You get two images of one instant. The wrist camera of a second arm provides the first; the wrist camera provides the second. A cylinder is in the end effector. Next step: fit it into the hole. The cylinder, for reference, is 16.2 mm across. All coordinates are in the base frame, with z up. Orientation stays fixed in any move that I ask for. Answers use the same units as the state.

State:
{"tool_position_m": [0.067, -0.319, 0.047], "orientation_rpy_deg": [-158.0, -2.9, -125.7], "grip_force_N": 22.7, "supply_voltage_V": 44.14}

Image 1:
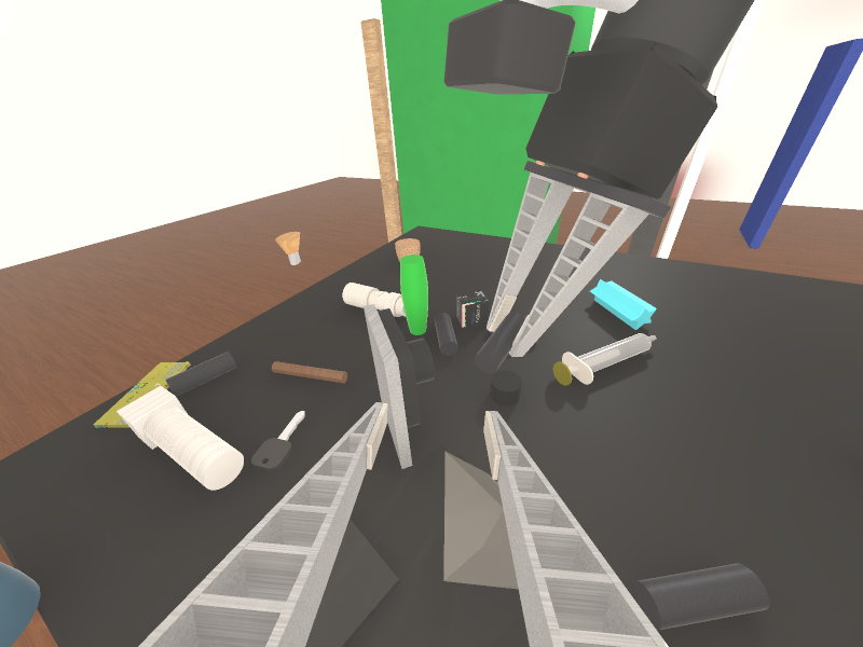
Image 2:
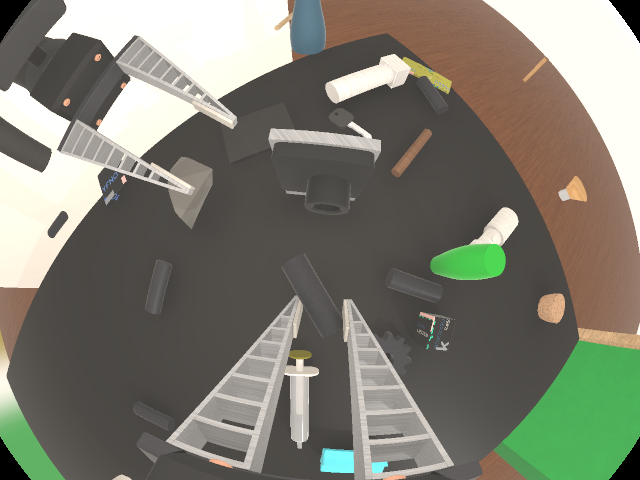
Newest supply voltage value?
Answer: 44.14 V
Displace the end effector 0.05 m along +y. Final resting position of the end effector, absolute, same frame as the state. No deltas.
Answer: [0.067, -0.269, 0.047]
